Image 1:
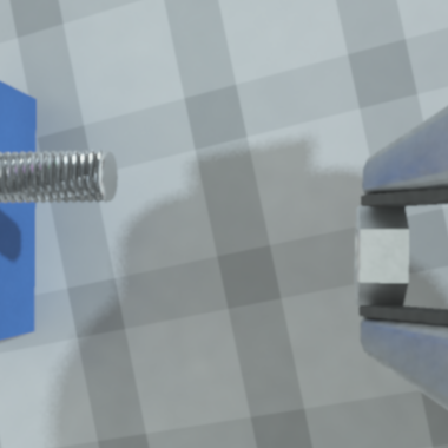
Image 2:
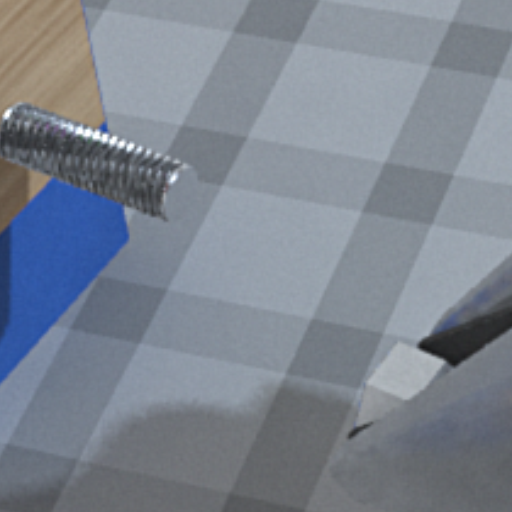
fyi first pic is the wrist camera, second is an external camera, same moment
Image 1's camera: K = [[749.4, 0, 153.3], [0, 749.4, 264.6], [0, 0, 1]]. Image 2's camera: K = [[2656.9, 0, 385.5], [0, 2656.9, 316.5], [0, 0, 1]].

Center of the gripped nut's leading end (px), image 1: x=356, y=255
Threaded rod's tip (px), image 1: x=110, y=175
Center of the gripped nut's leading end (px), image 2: x=382, y=396
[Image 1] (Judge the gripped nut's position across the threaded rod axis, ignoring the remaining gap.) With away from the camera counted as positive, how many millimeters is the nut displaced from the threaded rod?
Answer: 6.9 mm
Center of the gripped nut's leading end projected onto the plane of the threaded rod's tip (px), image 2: x=137, y=296
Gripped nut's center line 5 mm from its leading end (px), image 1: x=391, y=256
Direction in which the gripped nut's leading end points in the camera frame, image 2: [-0.86, -0.35, 0.38]
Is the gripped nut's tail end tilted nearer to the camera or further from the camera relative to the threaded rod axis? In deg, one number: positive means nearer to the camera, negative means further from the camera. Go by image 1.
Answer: -1
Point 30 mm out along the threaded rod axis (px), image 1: x=315, y=172
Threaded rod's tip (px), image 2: x=181, y=195
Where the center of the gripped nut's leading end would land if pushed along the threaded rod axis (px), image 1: x=124, y=253
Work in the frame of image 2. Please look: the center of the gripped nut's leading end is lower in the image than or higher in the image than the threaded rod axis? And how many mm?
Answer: 13.8 mm lower
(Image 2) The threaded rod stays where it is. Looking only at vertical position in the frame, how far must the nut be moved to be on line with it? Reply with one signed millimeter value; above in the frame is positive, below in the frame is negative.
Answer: +13.8 mm
